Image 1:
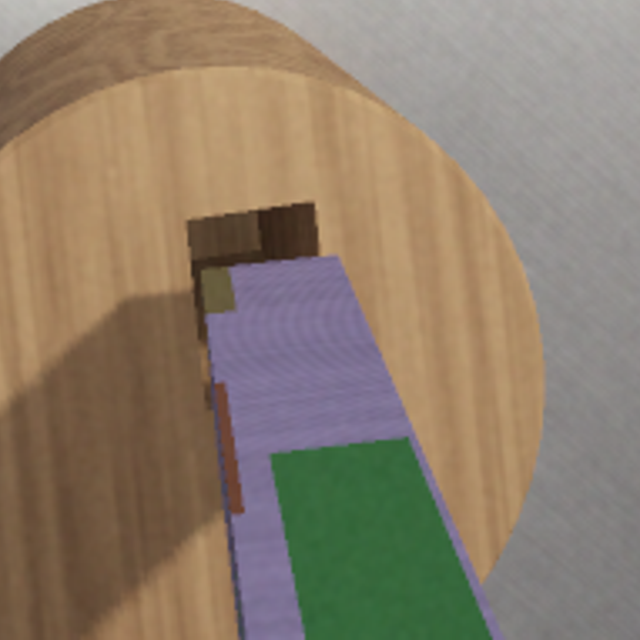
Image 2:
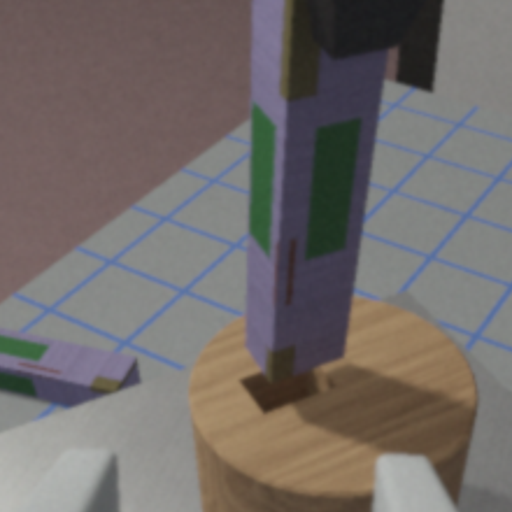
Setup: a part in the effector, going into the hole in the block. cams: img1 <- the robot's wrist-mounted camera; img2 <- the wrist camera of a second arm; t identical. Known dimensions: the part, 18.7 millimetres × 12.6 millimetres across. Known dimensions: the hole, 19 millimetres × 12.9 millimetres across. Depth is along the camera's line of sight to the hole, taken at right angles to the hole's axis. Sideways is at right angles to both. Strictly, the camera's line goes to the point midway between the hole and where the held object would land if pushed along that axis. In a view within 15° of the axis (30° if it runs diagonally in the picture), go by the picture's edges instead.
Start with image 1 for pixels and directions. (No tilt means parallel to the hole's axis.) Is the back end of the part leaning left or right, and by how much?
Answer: Left, 5°
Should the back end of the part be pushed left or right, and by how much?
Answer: Right, 5°
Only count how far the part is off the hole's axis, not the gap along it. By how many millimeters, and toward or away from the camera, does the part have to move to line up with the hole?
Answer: 2 mm toward the camera.
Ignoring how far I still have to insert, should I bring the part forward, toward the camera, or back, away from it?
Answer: I should bring it forward.
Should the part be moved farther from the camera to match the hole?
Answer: No
